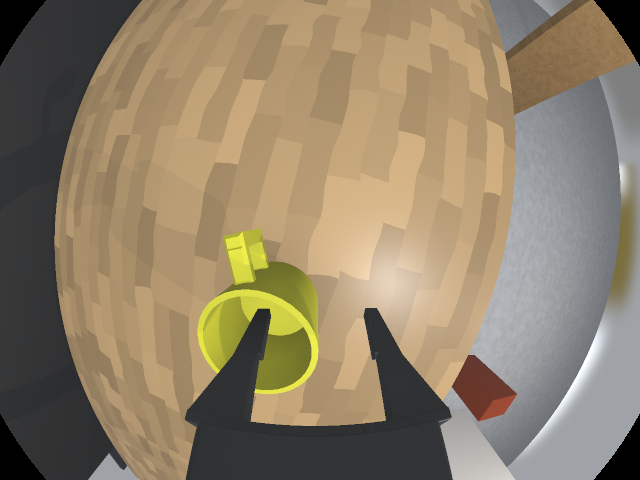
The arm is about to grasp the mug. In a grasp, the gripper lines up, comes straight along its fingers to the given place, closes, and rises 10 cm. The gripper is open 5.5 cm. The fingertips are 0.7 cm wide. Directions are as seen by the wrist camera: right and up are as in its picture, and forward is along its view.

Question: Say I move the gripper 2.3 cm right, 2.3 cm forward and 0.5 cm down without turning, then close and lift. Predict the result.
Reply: A finger hits the mug on the way in.
